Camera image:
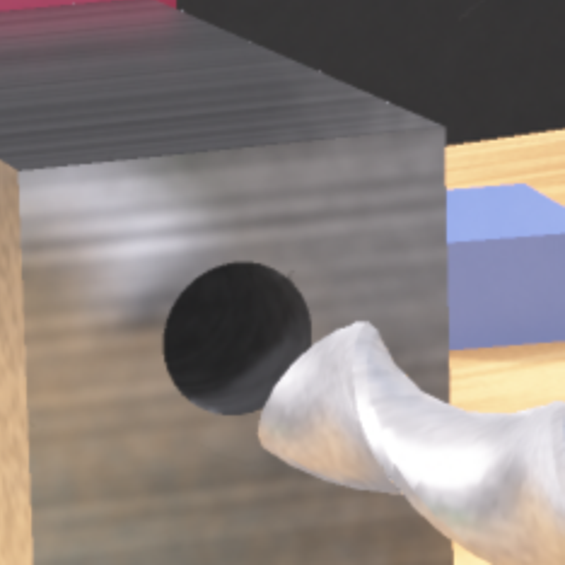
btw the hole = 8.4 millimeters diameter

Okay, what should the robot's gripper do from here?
Tilt the grasped bit's back end 4 degrees toward the bottom of the picture, pivoting on its leading end. Then guide it straight in.
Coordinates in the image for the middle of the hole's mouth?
(237, 338)
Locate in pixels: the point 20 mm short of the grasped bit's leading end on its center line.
(504, 471)
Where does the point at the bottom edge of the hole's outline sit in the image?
(235, 415)
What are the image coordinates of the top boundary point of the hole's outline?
(240, 261)
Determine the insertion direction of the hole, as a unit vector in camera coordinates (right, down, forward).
[-0.18, -0.14, 0.97]
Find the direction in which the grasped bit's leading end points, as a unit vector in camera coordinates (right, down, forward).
[-0.19, -0.07, 0.98]
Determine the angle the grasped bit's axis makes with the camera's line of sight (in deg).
27 degrees
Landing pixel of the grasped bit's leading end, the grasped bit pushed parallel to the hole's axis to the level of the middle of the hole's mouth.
(238, 338)
